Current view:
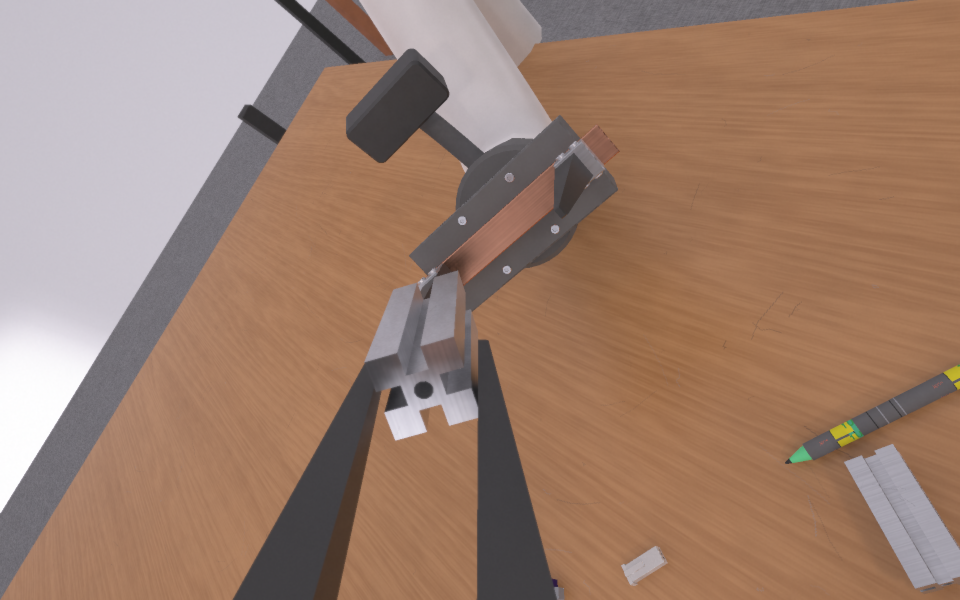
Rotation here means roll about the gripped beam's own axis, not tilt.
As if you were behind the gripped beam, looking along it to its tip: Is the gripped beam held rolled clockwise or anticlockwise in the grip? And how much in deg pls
17° anticlockwise

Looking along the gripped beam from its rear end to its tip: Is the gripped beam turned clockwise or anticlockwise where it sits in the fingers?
anticlockwise

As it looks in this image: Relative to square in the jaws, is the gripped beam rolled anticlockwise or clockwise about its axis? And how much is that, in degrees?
17° anticlockwise
